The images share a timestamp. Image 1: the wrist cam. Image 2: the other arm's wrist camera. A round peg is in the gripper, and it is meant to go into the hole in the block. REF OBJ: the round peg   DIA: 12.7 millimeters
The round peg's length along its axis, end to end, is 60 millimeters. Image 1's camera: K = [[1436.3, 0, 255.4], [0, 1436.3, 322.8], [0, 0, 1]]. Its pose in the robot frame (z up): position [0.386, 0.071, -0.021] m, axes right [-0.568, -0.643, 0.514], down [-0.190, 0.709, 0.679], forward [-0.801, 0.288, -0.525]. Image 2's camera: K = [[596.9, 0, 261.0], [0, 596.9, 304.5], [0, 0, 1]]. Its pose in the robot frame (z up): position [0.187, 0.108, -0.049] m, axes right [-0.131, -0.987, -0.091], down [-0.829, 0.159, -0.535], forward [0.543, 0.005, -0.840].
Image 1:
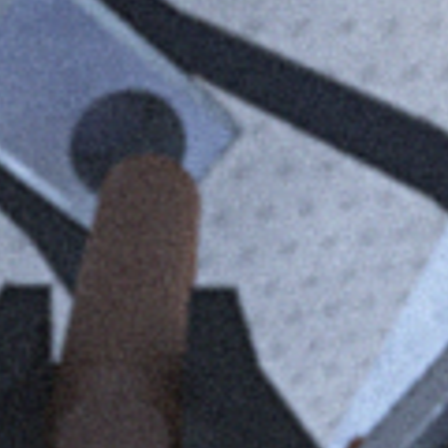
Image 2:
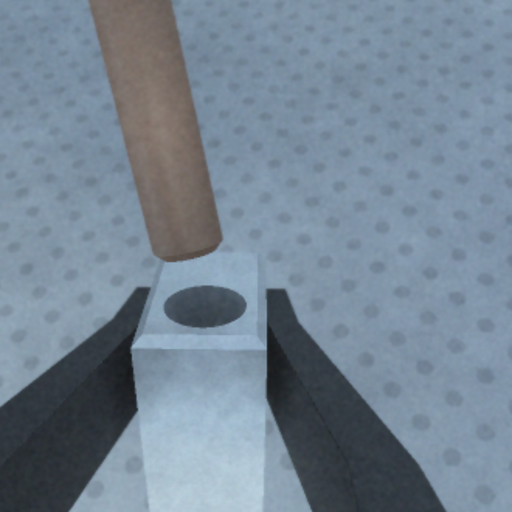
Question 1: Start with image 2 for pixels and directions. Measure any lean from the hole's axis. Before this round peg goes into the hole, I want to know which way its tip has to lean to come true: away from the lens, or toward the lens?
Away from the lens

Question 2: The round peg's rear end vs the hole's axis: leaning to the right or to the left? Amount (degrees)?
Left, 10 degrees

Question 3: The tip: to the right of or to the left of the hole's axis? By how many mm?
Left, 2.4 mm

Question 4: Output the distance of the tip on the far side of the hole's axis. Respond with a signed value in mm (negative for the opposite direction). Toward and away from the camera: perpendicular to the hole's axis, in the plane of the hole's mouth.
-1.7

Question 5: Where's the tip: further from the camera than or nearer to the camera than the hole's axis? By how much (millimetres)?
Nearer, 1.7 mm

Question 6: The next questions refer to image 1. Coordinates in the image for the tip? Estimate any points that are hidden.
x=150, y=198

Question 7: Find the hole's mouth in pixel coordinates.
x=128, y=147

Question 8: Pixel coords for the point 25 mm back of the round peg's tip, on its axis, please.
x=138, y=279

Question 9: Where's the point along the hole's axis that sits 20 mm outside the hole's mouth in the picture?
x=168, y=198

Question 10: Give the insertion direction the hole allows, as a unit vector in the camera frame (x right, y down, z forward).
[-0.31, -0.41, 0.86]

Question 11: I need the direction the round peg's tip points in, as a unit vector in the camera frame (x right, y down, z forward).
[-0.01, -0.43, 0.90]

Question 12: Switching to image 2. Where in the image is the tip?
x=190, y=253

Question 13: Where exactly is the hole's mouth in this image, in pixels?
x=205, y=305

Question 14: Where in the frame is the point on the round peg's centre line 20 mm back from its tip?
x=163, y=139

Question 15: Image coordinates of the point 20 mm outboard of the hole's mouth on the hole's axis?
x=201, y=206

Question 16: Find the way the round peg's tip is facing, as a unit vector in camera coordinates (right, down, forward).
[0.19, 0.93, 0.30]

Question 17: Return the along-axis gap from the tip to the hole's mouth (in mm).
11.7 mm

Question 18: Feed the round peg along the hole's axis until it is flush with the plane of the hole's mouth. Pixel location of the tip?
x=192, y=310

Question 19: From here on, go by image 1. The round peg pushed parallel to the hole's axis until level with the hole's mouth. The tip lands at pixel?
x=128, y=168

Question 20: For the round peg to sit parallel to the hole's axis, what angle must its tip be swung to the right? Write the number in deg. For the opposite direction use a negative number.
-17

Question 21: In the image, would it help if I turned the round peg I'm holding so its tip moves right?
No
